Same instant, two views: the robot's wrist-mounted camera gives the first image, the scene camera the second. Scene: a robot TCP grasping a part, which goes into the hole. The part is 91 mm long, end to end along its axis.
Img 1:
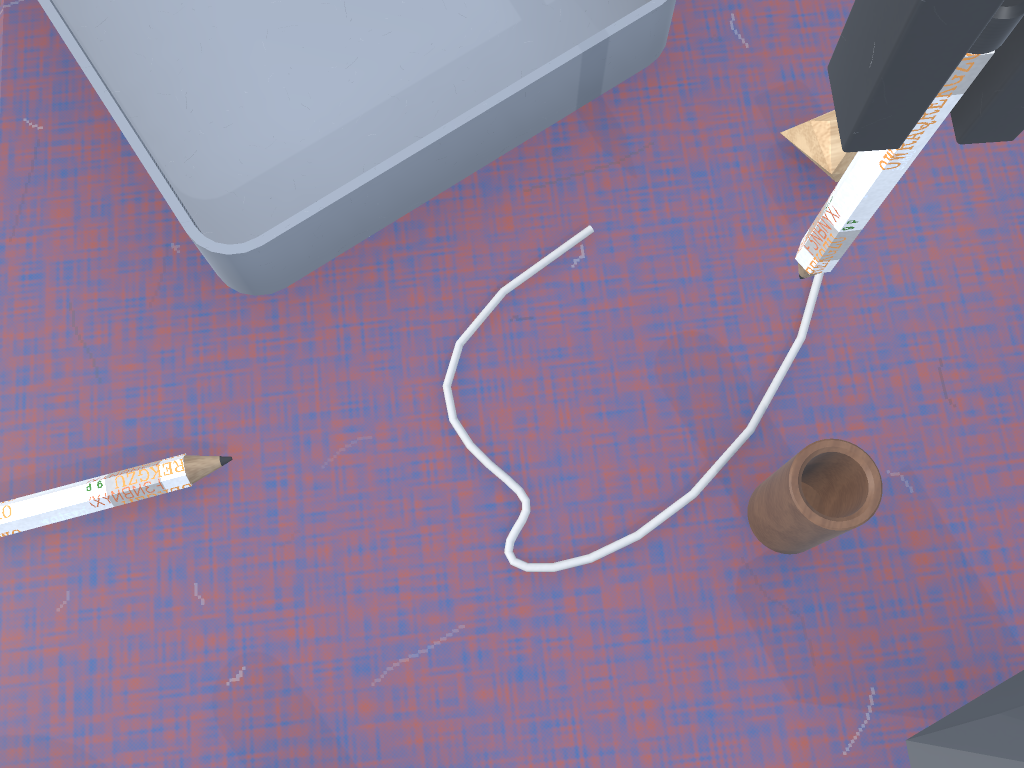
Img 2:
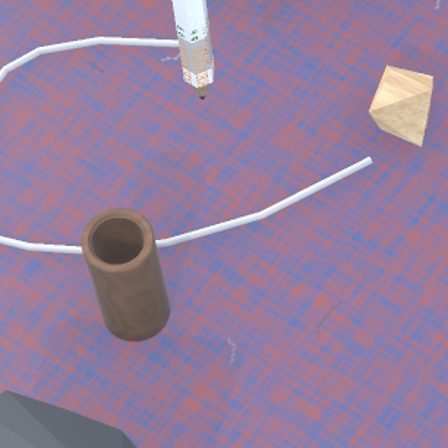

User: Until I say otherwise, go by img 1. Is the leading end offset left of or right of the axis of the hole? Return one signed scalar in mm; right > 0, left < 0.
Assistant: -6.5
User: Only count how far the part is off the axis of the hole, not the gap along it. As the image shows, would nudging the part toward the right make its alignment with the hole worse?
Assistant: No
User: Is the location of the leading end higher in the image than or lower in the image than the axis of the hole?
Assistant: higher
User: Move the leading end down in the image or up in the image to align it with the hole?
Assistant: down
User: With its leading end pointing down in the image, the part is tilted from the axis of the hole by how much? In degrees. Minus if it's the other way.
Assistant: 1
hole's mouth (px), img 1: [836, 483]
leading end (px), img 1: [801, 277]
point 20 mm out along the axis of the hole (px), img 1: [868, 463]
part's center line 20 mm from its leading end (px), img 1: [830, 235]
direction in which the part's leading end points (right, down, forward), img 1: [0.01, 0.29, 0.96]
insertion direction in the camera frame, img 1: [0.01, 0.28, 0.96]
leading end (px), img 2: [202, 98]
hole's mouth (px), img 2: [117, 239]
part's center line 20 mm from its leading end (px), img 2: [196, 52]
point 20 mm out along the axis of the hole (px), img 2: [106, 198]
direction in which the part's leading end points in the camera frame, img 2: [0.02, 0.35, 0.94]
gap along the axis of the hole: 10.4 mm
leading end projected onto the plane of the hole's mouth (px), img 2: [206, 120]
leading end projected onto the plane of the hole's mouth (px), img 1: [788, 295]
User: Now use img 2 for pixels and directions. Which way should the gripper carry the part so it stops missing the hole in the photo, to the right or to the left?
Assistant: It should carry it to the left.
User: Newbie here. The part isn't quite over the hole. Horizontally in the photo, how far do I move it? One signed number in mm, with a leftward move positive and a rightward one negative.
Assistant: +28.9 mm
